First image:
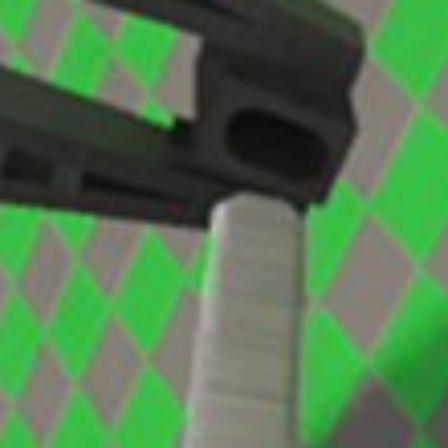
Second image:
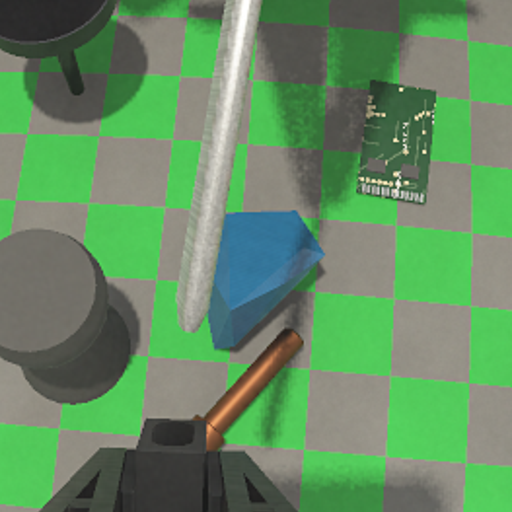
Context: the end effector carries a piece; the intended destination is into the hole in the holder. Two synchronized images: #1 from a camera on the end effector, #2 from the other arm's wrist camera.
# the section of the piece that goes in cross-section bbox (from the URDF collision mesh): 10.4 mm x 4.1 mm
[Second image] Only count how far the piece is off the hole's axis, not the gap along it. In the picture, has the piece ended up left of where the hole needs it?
No
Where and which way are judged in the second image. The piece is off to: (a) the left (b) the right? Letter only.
b
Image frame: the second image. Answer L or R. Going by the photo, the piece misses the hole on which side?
R
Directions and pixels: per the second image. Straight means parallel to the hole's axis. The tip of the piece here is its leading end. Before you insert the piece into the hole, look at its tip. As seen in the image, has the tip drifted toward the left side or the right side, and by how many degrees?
The left side, 7.6 degrees
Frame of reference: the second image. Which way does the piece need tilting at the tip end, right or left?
Right
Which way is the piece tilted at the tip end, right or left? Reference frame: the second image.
Left
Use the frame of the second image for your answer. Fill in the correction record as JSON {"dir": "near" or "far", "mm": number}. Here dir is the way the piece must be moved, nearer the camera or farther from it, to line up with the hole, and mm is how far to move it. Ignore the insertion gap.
{"dir": "far", "mm": 1.8}
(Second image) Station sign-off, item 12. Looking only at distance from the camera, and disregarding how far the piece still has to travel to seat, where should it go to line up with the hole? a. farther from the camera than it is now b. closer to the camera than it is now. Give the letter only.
a
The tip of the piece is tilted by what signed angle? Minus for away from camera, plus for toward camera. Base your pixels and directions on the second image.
-1.9°
